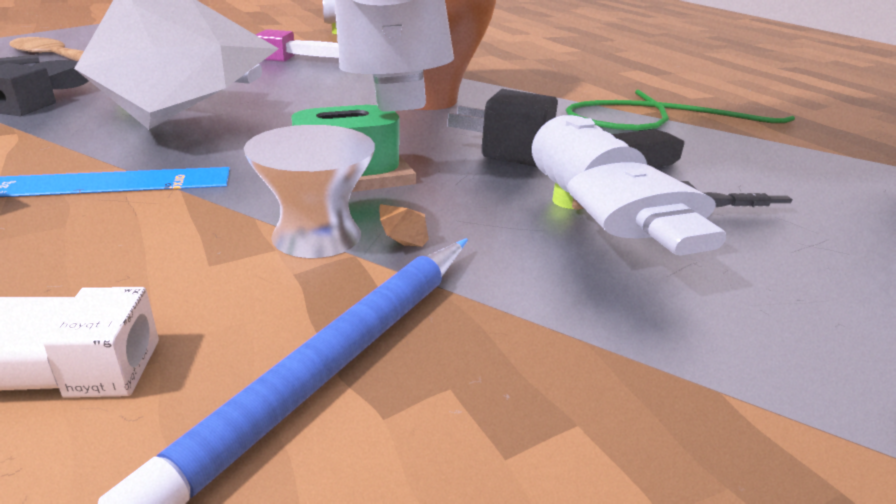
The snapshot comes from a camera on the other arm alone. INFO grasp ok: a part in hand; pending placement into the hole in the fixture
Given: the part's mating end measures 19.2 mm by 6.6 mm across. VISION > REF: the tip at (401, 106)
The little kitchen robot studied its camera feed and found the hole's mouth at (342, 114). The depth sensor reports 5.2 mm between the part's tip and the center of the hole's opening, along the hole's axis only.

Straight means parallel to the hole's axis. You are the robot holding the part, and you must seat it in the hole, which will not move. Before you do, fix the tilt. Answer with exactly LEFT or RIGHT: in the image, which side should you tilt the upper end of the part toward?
RIGHT
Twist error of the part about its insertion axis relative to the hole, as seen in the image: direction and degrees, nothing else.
clockwise 18°
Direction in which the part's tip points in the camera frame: [0.05, 0.71, 0.71]
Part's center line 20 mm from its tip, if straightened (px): (402, 54)
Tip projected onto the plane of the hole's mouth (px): (401, 118)
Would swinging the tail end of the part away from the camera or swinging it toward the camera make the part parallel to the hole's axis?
Away
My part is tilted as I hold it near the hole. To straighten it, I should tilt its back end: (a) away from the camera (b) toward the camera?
a
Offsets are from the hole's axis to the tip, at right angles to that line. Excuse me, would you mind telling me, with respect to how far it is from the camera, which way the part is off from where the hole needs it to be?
Too near the camera
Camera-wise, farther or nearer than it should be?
Nearer
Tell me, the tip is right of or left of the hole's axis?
Right
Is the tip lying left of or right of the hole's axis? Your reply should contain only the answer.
Right
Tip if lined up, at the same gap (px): (342, 101)
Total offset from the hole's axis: 24 mm
